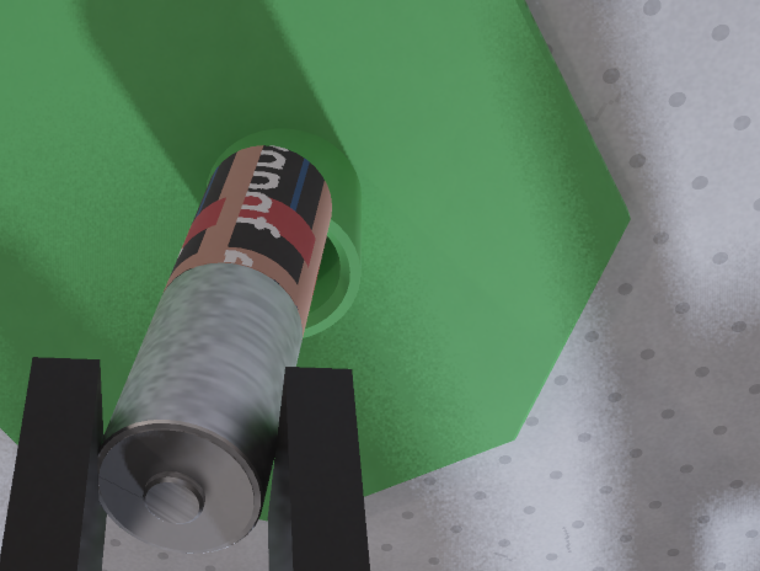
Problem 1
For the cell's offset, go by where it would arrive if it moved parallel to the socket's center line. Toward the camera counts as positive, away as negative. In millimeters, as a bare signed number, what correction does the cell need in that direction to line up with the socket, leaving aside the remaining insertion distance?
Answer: -16.1

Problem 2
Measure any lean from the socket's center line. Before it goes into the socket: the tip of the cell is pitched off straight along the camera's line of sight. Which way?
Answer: Away from the lens

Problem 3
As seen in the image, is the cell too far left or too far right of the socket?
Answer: Too far left

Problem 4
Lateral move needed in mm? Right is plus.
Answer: 1.7 mm

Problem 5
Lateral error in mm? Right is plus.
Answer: -1.7 mm

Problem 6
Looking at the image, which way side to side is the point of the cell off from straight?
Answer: Right

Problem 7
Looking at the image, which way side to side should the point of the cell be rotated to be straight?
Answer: Left

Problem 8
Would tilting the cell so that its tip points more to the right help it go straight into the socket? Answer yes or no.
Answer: no
